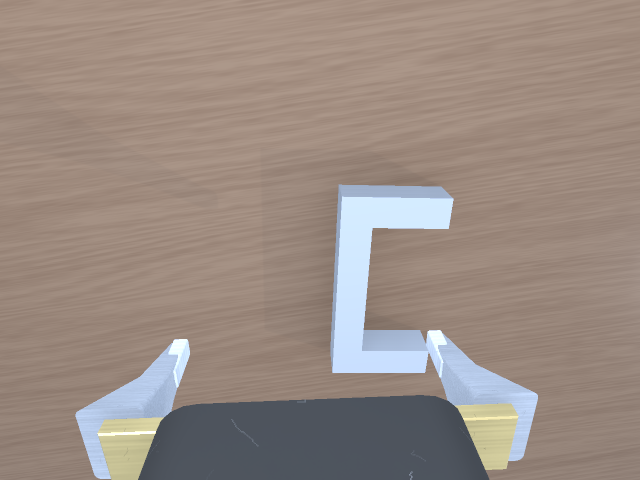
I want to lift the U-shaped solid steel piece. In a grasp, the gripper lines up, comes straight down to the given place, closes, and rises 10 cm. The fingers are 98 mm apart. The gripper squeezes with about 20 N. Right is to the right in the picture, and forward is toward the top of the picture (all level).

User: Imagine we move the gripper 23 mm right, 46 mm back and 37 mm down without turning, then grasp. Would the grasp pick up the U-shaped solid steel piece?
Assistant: No
